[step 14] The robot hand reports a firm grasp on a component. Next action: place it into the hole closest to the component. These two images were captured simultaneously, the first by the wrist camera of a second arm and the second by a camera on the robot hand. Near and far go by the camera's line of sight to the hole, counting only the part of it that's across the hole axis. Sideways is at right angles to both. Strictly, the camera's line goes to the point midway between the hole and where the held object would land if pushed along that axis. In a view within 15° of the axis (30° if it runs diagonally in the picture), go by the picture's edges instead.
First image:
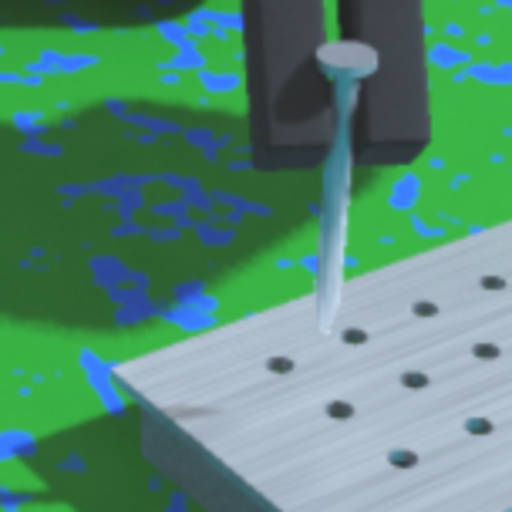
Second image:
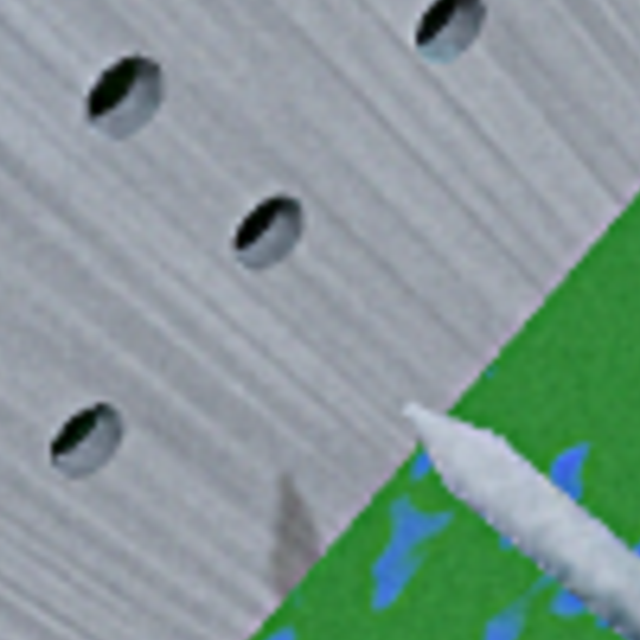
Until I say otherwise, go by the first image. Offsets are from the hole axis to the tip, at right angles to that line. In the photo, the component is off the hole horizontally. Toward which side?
The left side
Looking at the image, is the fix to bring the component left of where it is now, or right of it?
The fix is to bring it right.
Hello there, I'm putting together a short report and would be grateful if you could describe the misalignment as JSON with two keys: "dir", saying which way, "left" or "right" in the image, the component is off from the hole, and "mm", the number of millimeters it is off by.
{"dir": "left", "mm": 2.4}
